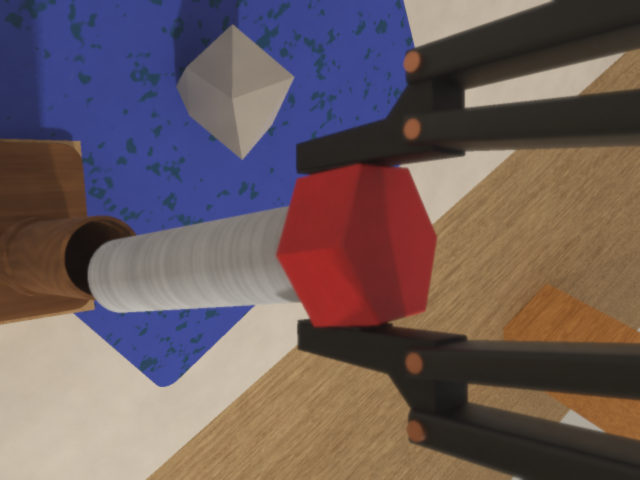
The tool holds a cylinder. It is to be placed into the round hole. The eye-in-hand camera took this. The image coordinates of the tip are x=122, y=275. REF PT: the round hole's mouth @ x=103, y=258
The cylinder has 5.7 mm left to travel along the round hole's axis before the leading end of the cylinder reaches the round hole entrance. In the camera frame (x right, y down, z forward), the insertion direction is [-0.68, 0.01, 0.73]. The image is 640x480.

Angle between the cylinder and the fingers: 9°
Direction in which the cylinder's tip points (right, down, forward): [-0.76, 0.11, 0.64]
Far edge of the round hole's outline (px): x=139, y=259
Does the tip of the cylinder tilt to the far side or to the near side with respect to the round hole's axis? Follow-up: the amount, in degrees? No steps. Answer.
Near side, 7°
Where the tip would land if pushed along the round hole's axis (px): x=115, y=275
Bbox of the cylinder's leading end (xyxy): [87, 239, 153, 312]
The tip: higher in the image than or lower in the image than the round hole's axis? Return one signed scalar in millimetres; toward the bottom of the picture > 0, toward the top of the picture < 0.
+7
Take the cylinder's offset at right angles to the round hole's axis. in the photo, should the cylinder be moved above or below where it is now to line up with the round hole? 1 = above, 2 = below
1
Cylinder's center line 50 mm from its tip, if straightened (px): x=190, y=280
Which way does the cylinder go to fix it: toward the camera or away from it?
Toward the camera, 5 mm.
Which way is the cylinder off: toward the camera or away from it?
Away from the camera, 5 mm.
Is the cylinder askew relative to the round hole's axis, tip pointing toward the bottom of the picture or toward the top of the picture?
Down
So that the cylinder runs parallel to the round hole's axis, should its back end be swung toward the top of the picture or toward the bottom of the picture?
Down
